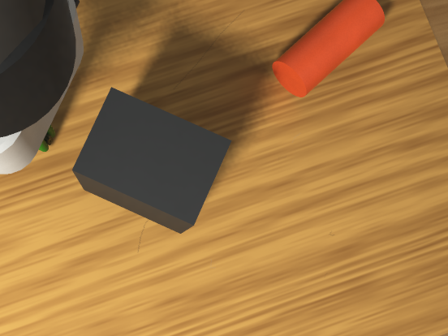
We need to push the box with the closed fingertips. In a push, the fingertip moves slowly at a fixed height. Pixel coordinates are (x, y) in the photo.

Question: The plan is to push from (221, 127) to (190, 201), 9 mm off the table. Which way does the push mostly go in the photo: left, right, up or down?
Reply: down

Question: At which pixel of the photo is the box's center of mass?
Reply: (149, 168)

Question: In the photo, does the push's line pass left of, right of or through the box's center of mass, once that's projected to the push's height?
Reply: Right of it

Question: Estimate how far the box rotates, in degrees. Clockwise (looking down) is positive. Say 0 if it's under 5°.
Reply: 49
